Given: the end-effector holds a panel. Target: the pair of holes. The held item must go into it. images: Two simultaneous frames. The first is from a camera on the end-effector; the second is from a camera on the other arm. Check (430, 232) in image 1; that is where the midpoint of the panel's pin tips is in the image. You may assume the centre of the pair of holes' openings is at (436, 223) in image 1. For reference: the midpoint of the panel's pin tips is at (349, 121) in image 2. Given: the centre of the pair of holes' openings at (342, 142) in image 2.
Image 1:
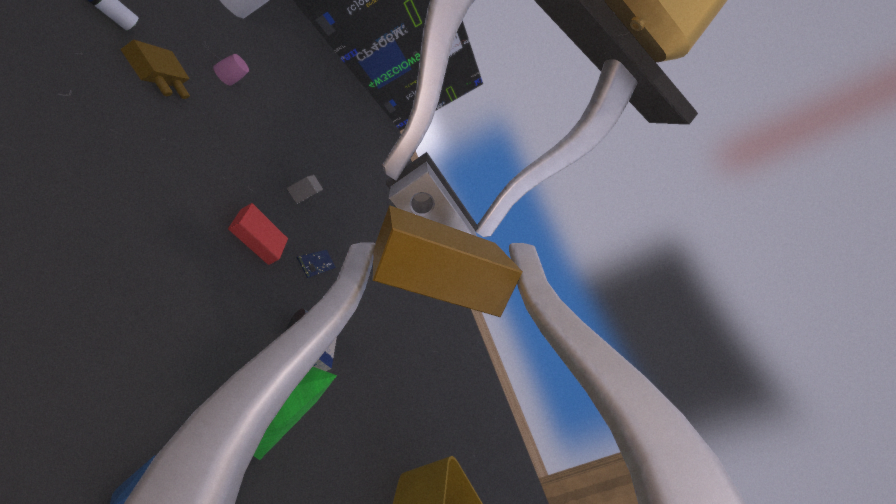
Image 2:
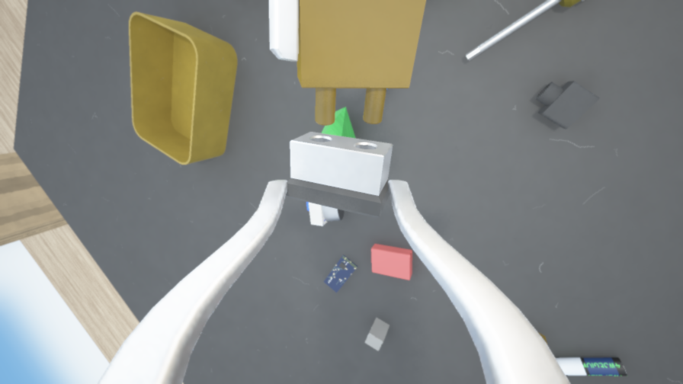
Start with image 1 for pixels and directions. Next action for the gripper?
Swing the panel's tail end 6° to the left and 7° away from the viewer, pivoting on its tip. Turn it 33° clockwise, as seen from its tail end. Move the panel 3 mm to the right. Then guide it straight in.
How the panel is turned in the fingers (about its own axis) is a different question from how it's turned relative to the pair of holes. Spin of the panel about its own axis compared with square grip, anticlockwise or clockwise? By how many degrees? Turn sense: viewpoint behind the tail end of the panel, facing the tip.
clockwise, 22°
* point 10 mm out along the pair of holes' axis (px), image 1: (438, 234)
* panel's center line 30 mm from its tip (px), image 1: (445, 264)
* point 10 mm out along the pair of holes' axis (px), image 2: (344, 114)
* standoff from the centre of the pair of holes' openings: 7 mm
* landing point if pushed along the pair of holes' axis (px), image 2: (347, 141)
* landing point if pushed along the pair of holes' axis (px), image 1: (429, 224)
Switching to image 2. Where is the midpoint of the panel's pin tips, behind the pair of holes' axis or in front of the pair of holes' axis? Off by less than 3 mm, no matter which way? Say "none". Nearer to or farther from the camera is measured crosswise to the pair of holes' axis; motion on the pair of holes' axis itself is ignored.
none
